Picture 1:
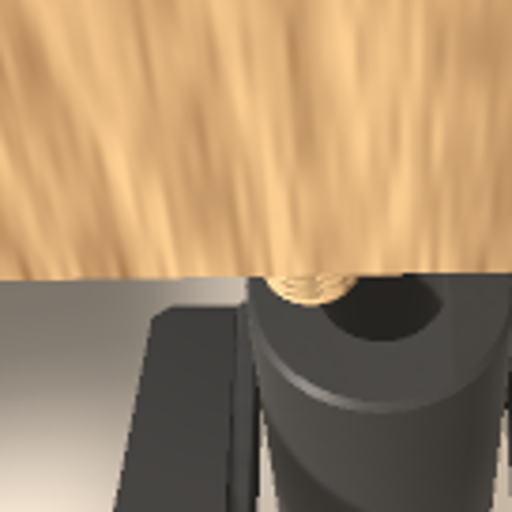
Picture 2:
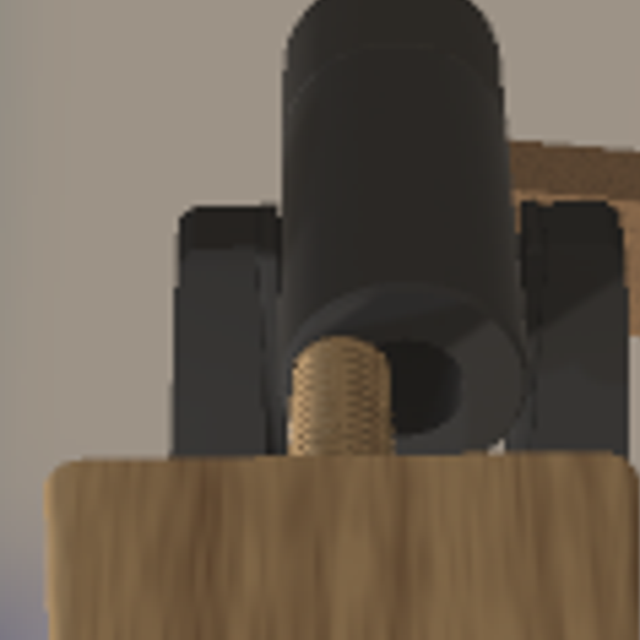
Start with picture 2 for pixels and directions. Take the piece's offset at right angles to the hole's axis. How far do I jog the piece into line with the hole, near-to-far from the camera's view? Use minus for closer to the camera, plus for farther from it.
+1.4 mm
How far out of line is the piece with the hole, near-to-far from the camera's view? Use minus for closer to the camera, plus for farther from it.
-1.4 mm
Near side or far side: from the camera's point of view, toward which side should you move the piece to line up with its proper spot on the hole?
Far side
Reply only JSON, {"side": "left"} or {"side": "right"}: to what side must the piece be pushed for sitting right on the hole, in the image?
{"side": "right"}
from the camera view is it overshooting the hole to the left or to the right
to the left
